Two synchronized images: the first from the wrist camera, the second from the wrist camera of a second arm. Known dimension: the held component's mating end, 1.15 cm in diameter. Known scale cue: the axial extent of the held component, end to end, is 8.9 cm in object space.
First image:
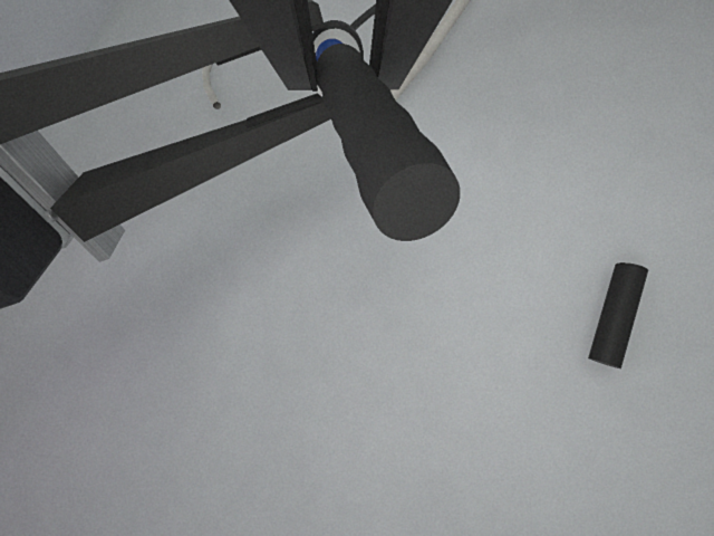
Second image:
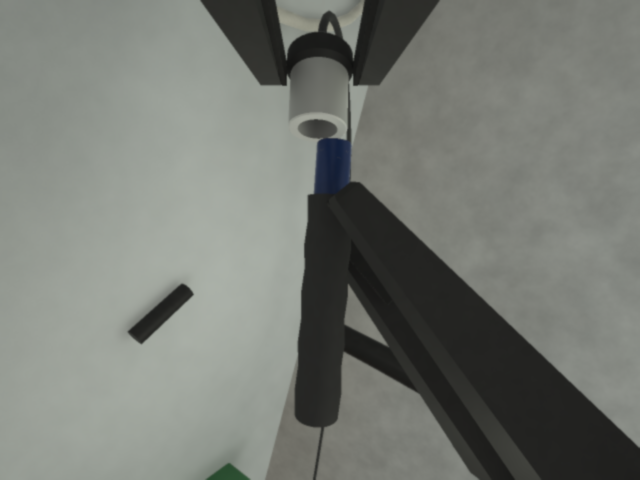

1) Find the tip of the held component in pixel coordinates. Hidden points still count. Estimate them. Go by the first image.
[331, 58]
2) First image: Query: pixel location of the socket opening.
[335, 72]
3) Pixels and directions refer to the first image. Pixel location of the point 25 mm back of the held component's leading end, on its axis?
[345, 80]
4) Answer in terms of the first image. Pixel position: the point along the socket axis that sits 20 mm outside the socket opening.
[335, 91]
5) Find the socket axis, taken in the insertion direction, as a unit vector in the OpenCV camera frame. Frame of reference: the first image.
[-0.04, -0.69, 0.72]
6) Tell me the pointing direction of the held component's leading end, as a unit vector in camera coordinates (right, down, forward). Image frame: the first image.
[-0.20, -0.67, 0.71]
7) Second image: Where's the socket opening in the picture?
[317, 129]
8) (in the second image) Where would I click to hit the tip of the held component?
[334, 143]
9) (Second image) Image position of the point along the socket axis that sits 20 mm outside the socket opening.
[315, 188]
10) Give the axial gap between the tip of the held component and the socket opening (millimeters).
4.3
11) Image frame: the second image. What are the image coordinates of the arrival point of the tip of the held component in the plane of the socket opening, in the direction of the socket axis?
[334, 130]
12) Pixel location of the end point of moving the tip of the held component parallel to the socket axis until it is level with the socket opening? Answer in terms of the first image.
[332, 54]
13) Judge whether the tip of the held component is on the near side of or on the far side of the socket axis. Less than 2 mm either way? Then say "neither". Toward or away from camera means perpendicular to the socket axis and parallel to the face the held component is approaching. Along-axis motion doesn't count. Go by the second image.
neither
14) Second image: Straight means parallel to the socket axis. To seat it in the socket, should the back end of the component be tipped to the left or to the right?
right
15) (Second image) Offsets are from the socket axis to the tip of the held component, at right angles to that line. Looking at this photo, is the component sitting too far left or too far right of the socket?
It's sitting too far right.
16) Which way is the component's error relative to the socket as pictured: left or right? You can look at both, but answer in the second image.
Right
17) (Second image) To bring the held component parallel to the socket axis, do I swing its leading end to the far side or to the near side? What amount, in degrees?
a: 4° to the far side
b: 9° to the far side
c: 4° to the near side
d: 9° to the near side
b
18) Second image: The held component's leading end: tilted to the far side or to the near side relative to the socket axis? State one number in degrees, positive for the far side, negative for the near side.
-9
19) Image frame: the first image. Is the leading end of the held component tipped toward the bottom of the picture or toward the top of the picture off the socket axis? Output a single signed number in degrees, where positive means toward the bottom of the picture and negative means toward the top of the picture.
0
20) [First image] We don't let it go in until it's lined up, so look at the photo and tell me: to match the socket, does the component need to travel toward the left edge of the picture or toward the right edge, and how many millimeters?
Toward the right edge, 1.0 mm
